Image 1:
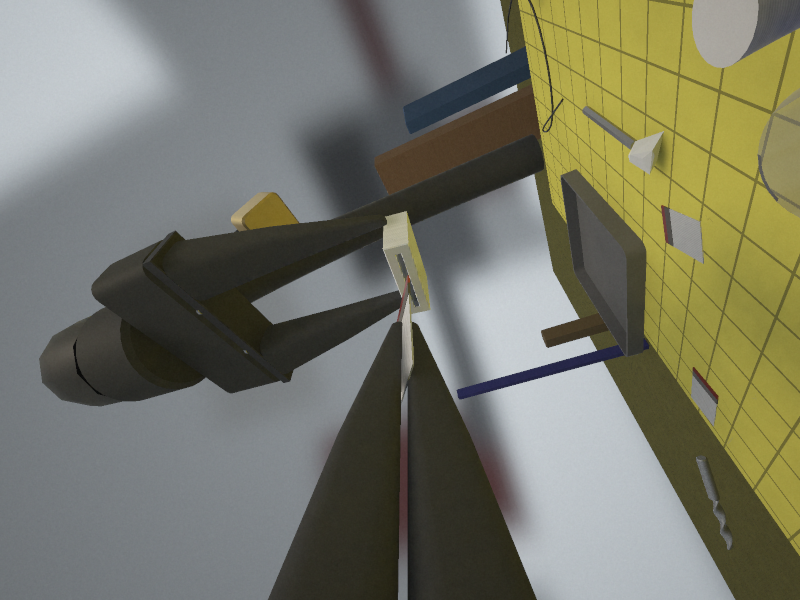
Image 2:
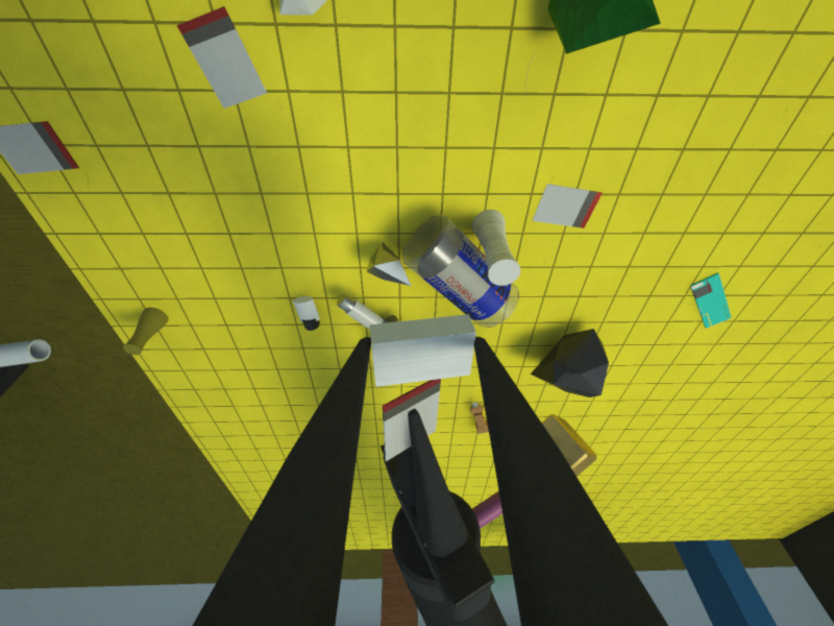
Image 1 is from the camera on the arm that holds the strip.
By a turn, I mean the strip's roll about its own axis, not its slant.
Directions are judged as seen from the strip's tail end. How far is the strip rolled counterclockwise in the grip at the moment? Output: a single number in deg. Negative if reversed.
-8
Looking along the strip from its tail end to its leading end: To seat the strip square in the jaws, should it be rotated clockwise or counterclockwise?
Counterclockwise
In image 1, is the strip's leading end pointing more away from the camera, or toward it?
Away
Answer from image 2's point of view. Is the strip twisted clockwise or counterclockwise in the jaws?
Counterclockwise
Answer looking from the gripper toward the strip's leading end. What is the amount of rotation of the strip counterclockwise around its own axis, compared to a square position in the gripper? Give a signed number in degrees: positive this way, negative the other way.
-8
